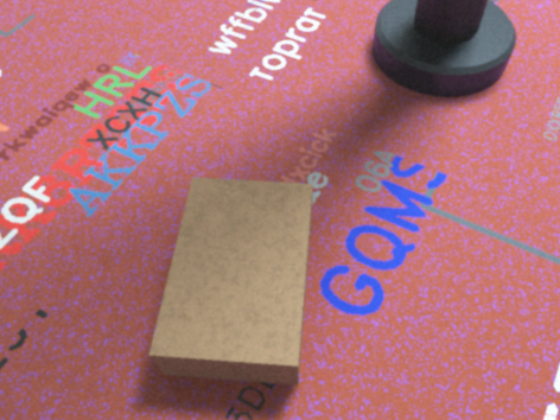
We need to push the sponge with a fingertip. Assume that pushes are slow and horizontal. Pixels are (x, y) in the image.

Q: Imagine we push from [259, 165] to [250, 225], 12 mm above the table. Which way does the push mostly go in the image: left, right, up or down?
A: down

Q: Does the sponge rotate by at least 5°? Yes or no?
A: No
